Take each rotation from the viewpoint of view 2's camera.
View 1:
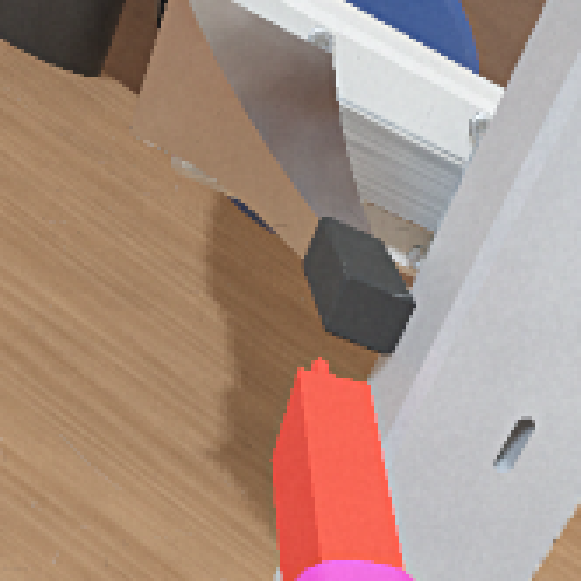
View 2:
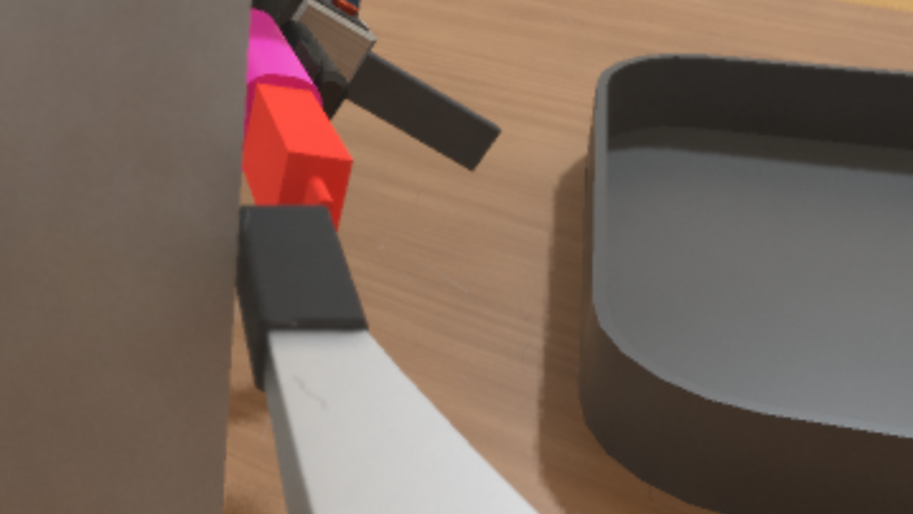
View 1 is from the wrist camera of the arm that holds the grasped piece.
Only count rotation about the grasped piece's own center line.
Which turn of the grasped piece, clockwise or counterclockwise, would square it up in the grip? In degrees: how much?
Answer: clockwise, 21.5 degrees
